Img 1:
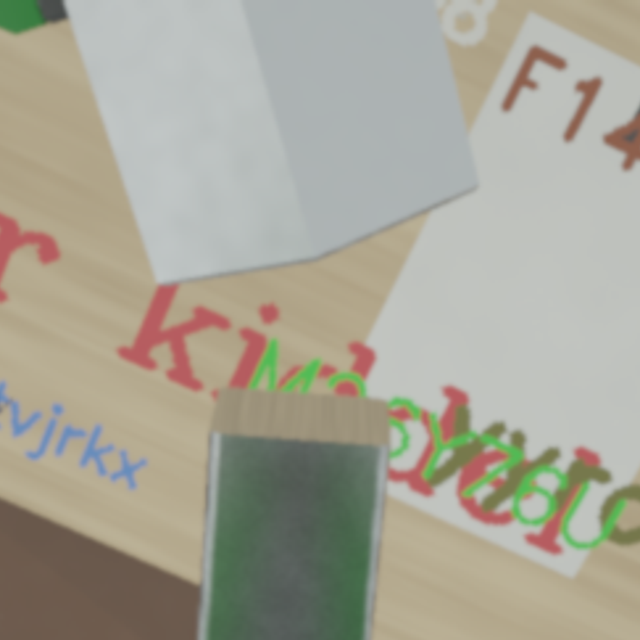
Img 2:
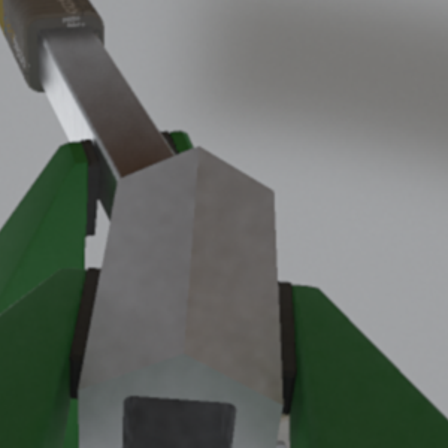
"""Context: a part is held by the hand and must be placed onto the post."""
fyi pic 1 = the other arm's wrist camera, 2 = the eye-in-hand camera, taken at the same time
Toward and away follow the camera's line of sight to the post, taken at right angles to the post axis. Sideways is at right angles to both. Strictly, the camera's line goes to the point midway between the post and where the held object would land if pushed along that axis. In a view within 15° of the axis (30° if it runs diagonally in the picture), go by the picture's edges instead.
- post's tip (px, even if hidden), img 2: (167, 232)
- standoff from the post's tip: 0.91 cm
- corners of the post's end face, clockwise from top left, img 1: (219, 386), (387, 398), (391, 446), (208, 432)
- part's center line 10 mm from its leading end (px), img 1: (265, 35)
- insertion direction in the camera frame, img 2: [-0.31, -0.57, 0.76]
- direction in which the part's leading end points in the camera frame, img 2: [0.05, -0.62, 0.78]
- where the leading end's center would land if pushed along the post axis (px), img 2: (170, 183)

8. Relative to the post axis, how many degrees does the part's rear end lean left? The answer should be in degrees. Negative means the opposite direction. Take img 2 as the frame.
+19

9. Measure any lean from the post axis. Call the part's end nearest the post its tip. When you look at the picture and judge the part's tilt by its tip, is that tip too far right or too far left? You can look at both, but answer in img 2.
The tip is too far right.
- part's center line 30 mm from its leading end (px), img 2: (180, 401)
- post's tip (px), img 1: (301, 415)

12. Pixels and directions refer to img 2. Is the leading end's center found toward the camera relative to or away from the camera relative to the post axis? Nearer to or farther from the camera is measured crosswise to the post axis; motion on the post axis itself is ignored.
toward

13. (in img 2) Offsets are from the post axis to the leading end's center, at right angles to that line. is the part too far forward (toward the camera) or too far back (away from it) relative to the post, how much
too far forward, 6.2 mm
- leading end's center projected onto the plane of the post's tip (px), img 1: (305, 382)
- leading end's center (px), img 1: (318, 219)
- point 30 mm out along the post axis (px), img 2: (252, 381)
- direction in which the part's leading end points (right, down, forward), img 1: [0.30, 0.85, 0.42]
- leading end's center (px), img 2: (193, 221)

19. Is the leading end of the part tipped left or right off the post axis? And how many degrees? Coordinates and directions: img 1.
right, 21°

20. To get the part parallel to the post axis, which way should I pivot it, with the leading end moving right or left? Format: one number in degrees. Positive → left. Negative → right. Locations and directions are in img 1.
+21
